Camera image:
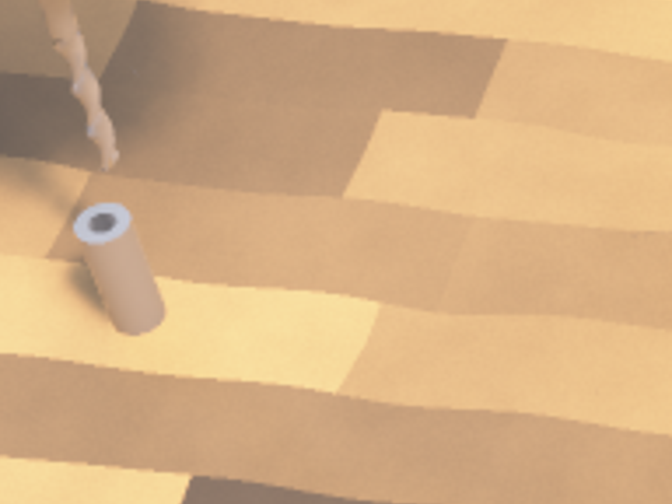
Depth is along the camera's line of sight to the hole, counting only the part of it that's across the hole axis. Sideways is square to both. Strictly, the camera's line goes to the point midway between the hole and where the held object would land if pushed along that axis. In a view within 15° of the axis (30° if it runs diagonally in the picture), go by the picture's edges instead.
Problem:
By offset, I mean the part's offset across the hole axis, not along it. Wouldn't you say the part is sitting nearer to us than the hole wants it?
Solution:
No
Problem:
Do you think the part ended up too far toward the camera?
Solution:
No
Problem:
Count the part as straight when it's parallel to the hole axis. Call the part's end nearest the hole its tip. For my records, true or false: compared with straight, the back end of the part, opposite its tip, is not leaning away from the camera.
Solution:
True
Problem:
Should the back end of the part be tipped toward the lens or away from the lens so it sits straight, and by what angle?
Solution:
Away from the lens, 9.5°
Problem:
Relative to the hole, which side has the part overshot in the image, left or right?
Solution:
Right
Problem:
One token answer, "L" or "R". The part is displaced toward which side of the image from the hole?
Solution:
R
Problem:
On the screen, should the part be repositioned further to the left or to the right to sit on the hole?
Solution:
It should be repositioned further to the left.
